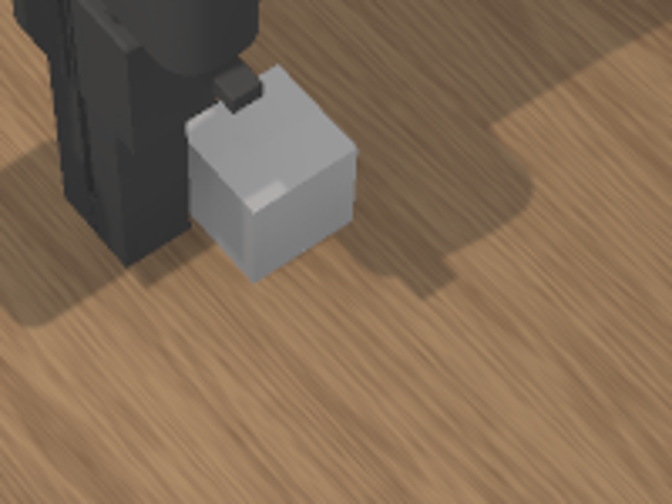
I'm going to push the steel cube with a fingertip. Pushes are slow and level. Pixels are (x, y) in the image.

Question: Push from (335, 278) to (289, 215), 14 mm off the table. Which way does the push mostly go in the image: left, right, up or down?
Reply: up

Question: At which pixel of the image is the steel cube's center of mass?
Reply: (265, 175)

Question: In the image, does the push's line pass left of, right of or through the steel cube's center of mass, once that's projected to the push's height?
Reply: Through it

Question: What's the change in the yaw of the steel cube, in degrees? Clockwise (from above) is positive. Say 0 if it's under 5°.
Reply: 0
